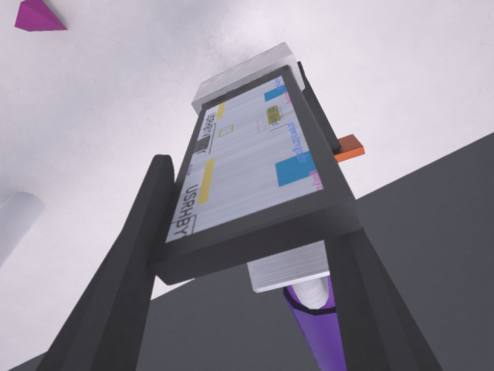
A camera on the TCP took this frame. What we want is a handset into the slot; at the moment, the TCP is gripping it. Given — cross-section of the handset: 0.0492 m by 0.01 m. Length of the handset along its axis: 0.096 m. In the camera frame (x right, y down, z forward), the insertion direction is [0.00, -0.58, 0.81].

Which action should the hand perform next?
It's lined up and straight, so push it straight in.
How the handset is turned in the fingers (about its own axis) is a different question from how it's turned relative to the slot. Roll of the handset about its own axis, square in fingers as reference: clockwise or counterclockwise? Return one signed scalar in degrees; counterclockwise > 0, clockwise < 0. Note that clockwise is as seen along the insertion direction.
+26
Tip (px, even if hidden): (246,99)
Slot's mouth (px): (247,95)
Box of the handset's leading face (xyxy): [200, 70, 295, 125]
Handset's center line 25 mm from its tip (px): (247,119)
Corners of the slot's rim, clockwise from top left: (199,106), (289,63), (296,85), (209,124)
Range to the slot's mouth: 15.2 cm
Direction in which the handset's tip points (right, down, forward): [0.00, -0.59, 0.81]
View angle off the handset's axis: 19°
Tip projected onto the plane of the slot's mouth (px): (247,95)
